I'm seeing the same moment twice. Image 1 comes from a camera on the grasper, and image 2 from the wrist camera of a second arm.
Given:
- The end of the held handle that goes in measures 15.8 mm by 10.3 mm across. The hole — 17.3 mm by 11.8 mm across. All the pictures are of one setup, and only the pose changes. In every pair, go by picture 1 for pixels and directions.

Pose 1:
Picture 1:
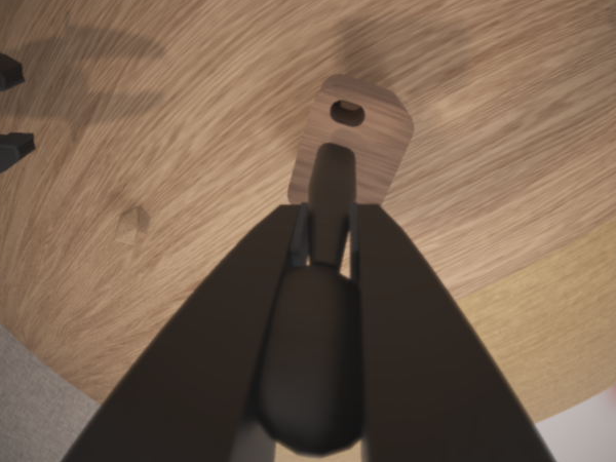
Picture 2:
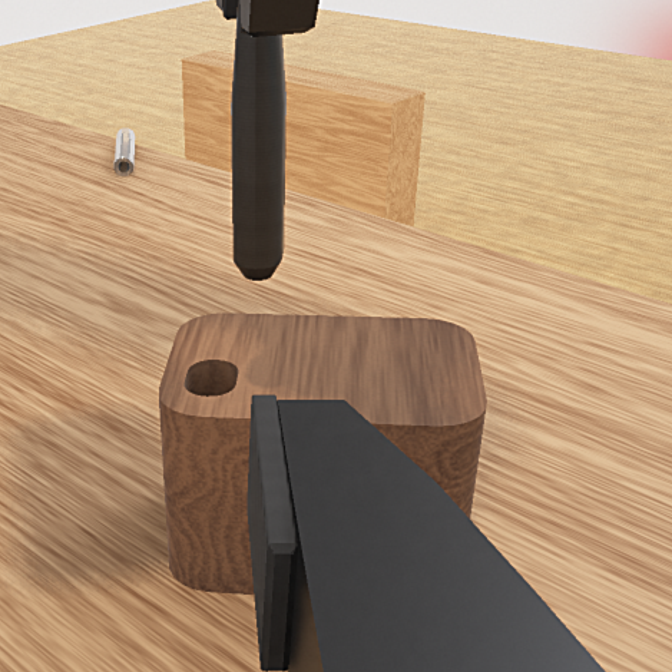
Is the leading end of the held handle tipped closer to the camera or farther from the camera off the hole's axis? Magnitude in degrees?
0°

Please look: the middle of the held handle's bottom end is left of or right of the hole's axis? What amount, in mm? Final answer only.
3 mm left

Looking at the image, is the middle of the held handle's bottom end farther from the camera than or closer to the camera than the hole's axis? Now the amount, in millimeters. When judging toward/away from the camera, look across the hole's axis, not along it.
10 mm farther
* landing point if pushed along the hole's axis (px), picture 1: [338, 133]

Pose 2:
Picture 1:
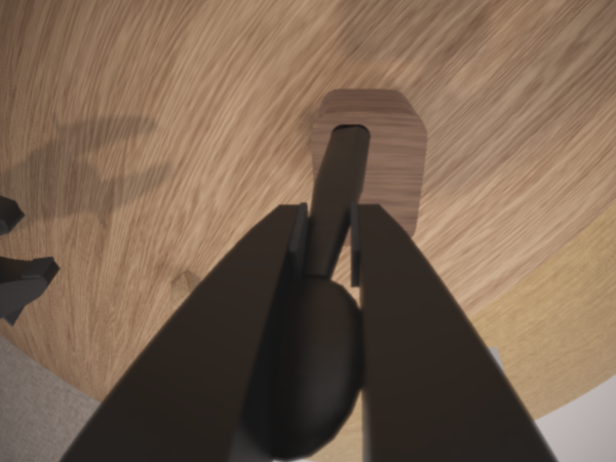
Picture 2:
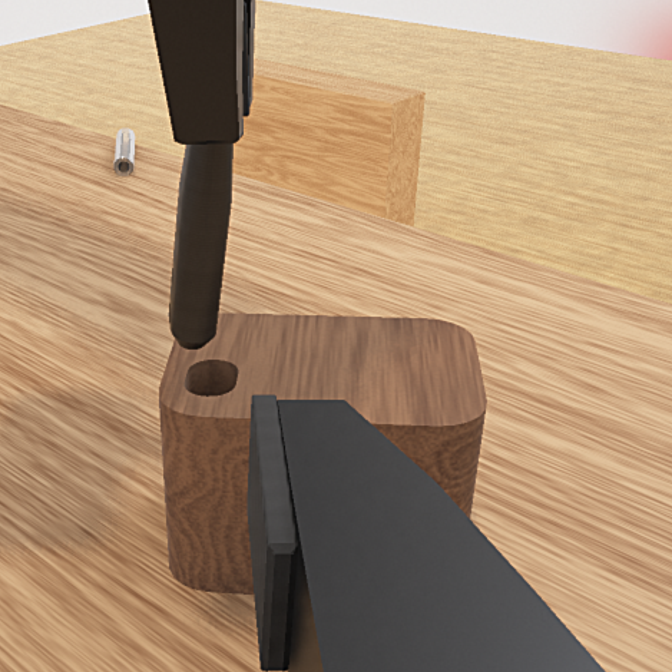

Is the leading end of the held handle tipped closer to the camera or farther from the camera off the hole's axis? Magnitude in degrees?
8° closer

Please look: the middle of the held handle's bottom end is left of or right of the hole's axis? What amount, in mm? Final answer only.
0 mm

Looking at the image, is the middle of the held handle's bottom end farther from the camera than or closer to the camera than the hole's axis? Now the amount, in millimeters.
4 mm closer
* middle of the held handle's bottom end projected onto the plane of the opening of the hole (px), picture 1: [351, 127]

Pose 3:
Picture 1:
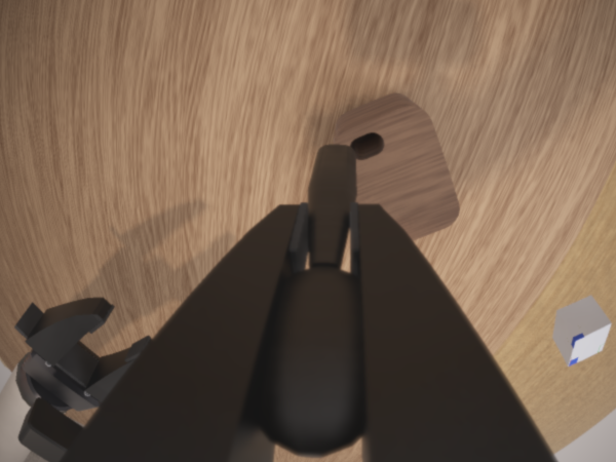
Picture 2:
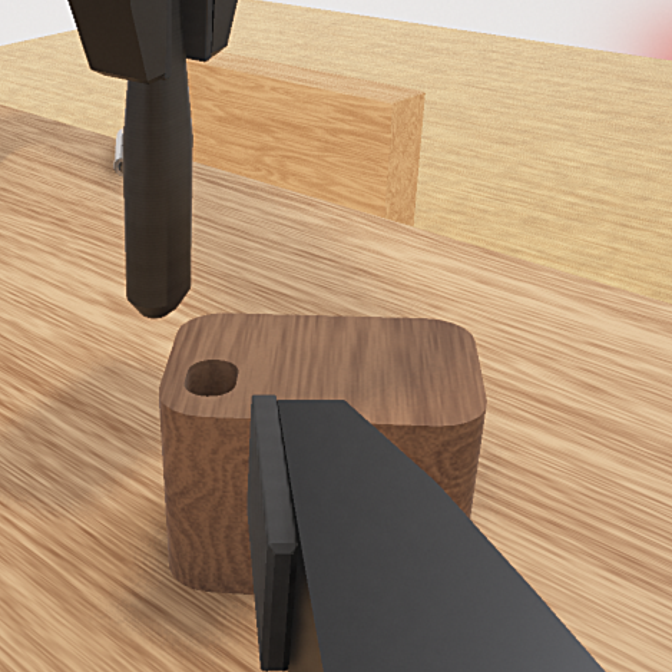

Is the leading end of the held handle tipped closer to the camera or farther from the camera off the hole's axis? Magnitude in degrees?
4° closer

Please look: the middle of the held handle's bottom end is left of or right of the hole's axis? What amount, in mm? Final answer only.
14 mm left

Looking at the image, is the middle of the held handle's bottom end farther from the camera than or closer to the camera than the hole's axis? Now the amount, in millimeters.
5 mm closer
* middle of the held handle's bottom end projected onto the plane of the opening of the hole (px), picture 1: [337, 138]

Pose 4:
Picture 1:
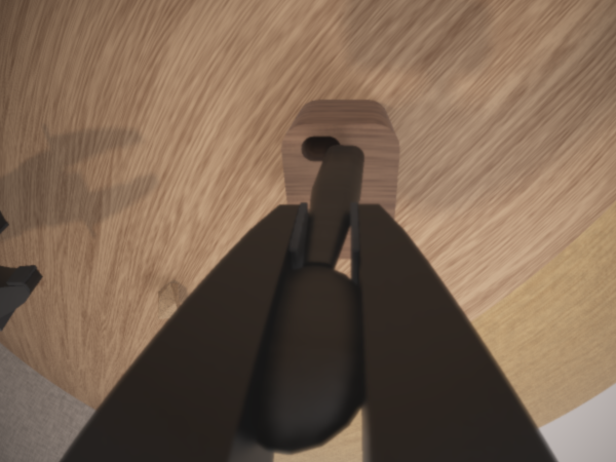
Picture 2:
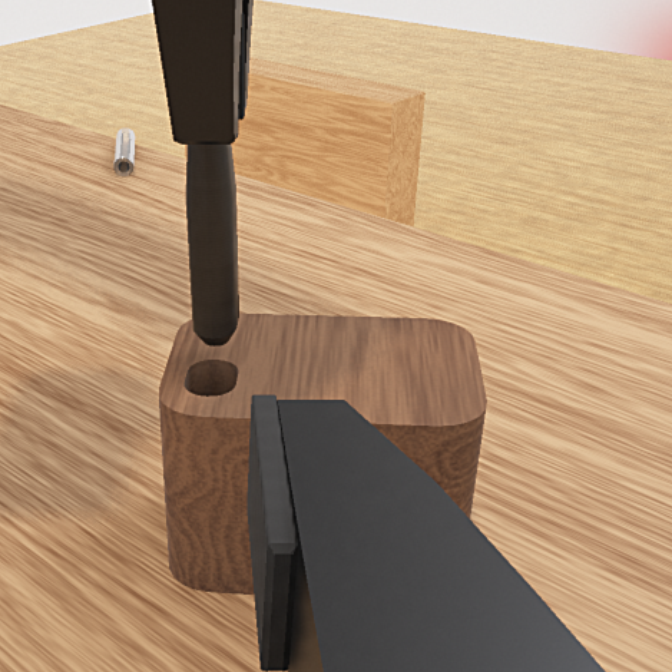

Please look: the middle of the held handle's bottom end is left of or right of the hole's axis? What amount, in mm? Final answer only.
11 mm right
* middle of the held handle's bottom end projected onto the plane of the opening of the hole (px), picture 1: [345, 149]

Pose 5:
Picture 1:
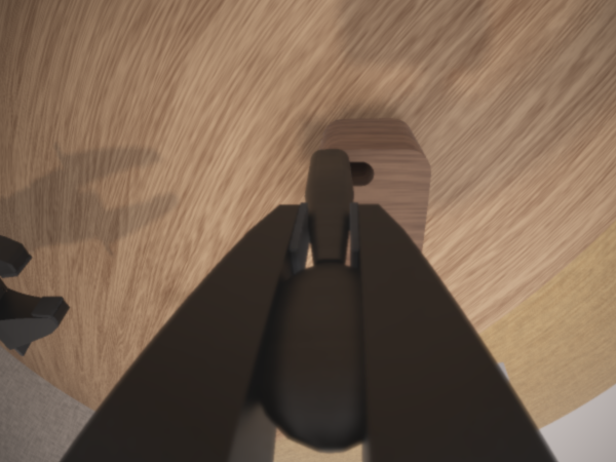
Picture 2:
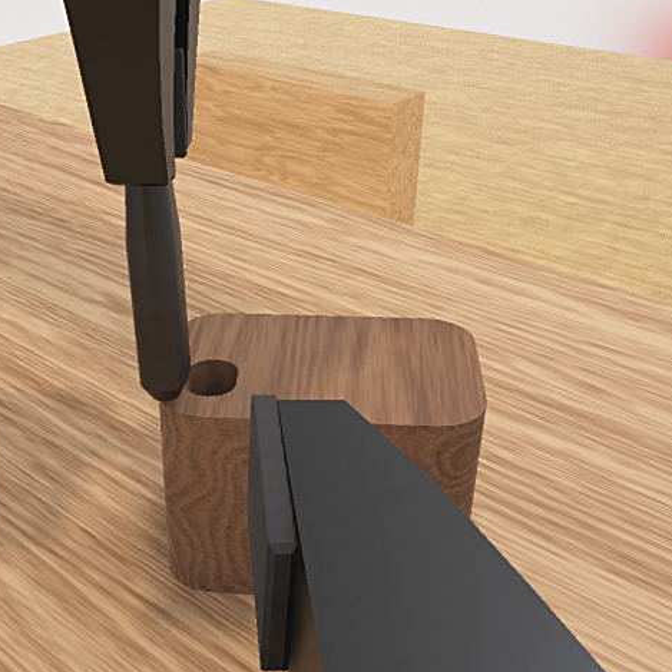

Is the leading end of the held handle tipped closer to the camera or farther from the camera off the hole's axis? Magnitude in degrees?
3° farther

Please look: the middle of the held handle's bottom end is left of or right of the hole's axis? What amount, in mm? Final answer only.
11 mm left

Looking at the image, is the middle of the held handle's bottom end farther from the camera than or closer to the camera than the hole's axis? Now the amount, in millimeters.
8 mm closer
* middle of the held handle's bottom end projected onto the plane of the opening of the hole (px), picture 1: [330, 156]

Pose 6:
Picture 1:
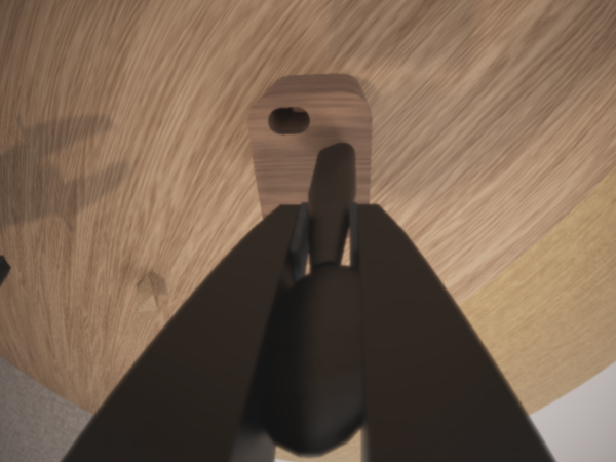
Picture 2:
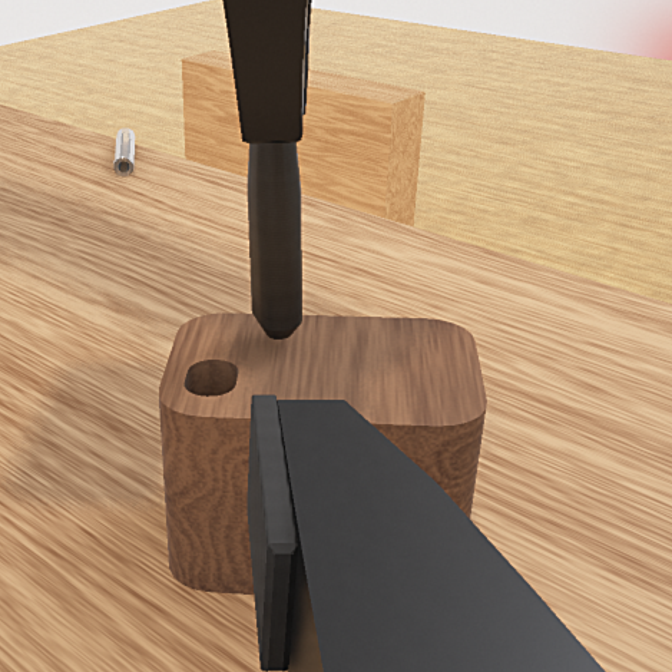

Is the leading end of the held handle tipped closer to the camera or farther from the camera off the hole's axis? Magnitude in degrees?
1° farther

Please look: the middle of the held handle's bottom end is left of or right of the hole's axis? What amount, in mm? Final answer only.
21 mm right

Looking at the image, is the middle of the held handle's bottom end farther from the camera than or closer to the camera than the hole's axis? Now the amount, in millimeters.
9 mm farther
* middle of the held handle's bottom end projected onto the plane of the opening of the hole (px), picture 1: [336, 150]
